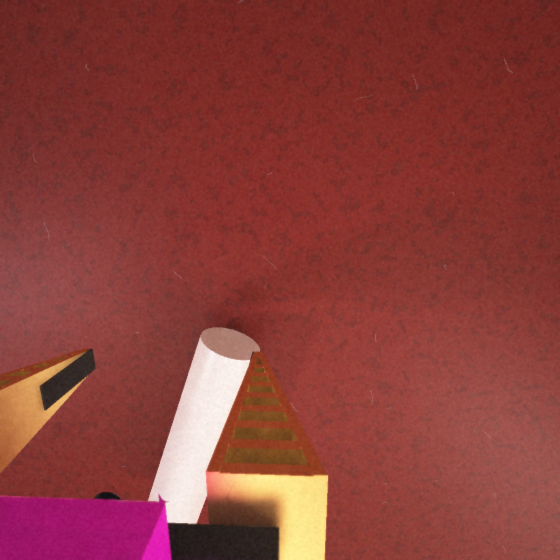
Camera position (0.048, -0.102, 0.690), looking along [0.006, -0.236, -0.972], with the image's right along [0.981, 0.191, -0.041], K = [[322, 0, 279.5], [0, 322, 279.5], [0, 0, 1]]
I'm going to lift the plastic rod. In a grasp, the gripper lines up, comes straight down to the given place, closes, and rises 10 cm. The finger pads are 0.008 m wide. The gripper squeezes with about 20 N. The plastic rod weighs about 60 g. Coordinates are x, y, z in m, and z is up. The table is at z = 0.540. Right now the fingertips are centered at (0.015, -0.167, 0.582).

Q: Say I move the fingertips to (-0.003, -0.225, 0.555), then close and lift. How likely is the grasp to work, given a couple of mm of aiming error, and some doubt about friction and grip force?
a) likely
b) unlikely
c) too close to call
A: b

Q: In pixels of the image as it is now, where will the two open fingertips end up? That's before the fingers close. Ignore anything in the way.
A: (86, 430) and (204, 433)

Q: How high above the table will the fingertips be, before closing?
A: 0.015 m
